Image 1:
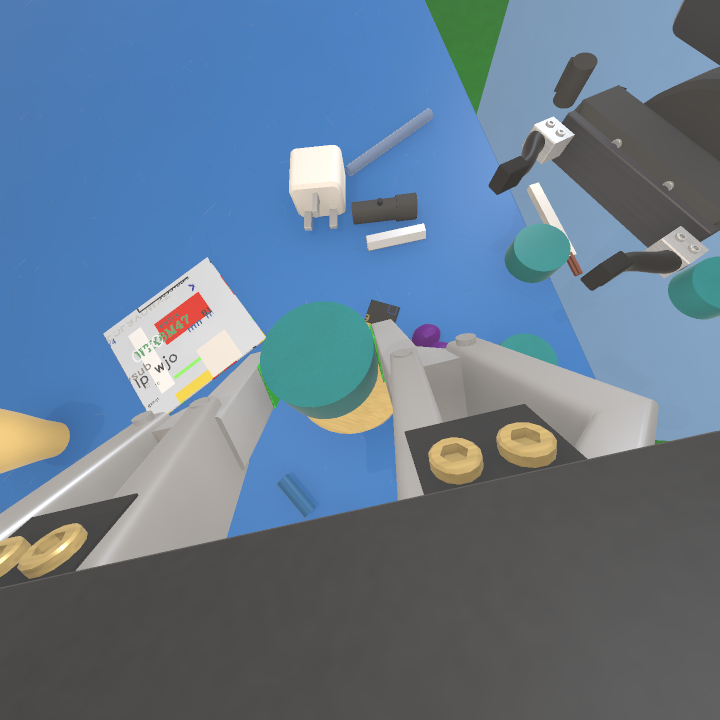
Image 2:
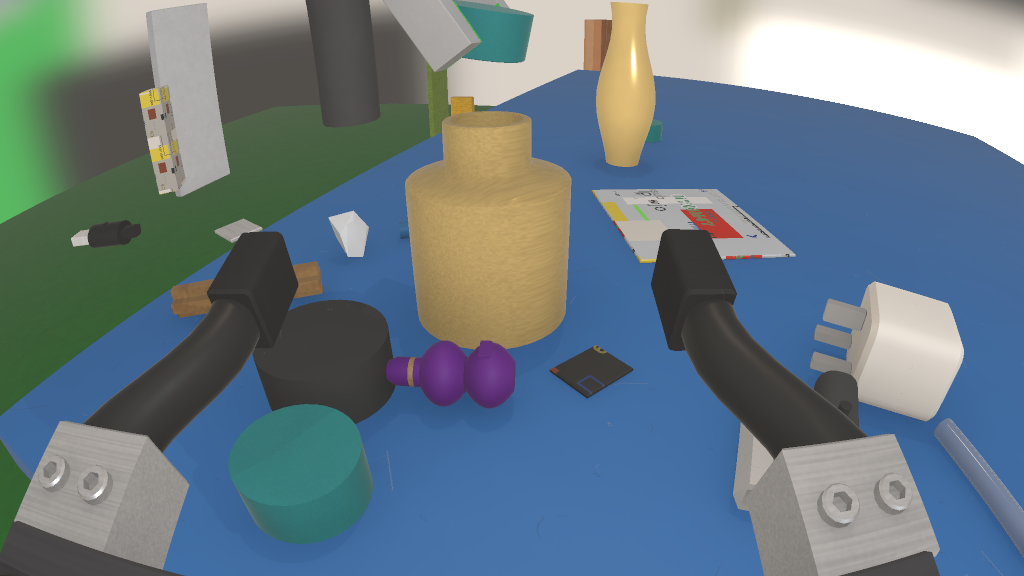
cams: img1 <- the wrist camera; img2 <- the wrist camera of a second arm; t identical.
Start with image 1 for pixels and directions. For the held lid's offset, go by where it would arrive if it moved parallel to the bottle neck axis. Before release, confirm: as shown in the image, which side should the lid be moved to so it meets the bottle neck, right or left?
Right
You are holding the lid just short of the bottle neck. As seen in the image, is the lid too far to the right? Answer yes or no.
No
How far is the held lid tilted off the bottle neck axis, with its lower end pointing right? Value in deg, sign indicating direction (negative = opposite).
3
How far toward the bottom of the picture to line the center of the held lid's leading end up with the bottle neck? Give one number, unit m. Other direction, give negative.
-0.0064
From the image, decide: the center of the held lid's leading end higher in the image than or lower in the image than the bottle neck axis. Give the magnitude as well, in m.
0.0064 m lower
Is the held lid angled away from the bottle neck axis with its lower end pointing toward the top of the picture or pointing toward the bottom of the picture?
down
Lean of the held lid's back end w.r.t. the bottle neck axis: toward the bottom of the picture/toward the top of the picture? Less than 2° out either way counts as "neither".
up
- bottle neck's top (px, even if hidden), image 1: (341, 366)
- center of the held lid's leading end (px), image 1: (328, 369)
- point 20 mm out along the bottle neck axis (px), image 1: (334, 356)
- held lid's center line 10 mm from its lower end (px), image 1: (321, 359)
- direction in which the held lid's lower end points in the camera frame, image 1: [0.14, 0.40, 0.91]
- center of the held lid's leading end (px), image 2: (473, 51)
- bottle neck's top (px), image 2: (486, 118)
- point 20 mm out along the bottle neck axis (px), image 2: (485, 67)
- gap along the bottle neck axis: 0.0257 m
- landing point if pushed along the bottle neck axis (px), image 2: (474, 116)
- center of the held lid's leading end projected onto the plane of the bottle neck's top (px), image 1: (339, 379)
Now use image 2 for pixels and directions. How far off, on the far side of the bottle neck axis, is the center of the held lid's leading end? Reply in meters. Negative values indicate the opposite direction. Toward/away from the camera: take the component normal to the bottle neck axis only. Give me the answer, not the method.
0.0047
